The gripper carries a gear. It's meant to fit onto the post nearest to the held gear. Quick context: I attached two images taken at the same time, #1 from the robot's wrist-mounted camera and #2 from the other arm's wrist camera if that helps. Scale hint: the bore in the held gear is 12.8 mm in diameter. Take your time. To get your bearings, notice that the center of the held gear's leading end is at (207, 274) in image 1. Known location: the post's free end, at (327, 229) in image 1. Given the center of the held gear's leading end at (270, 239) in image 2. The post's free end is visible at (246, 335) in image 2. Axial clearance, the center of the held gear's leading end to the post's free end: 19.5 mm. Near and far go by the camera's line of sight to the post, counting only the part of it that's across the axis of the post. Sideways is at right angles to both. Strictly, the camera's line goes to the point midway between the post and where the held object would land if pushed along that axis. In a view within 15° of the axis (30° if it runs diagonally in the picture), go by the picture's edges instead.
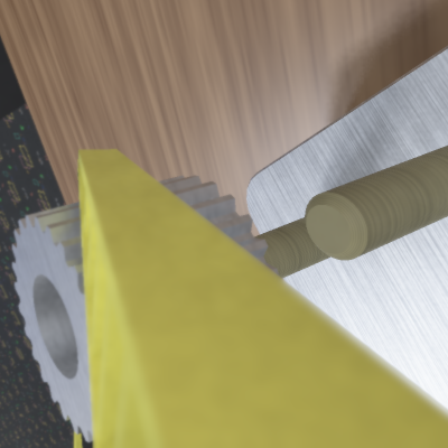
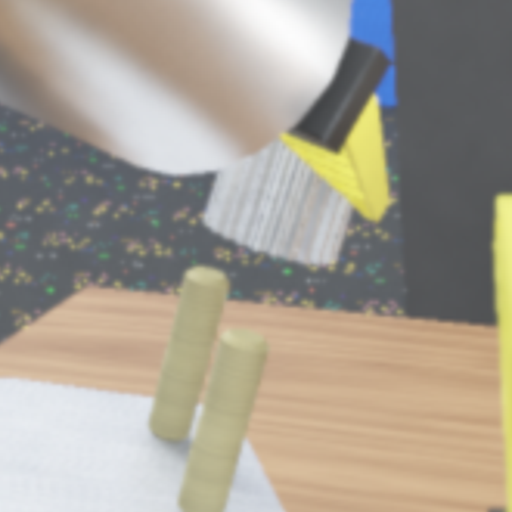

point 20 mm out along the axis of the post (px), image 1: (218, 274)
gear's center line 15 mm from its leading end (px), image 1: (109, 307)
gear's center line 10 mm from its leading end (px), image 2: (285, 192)
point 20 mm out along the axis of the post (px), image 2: (272, 241)
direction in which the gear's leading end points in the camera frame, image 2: [-0.31, 0.94, 0.15]
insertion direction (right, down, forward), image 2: [-0.27, 0.94, 0.19]
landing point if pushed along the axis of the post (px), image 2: (245, 329)
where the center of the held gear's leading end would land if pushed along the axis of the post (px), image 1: (310, 232)

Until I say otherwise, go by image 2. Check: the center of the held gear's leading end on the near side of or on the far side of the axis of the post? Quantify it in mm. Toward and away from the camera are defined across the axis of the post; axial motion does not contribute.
3 mm to the far side

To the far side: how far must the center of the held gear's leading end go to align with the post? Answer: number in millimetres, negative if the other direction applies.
-3

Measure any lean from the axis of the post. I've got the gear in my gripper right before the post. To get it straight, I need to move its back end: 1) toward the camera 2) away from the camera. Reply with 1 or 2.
1

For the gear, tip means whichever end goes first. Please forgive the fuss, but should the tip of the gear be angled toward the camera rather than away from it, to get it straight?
No

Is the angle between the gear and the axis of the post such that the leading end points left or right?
left
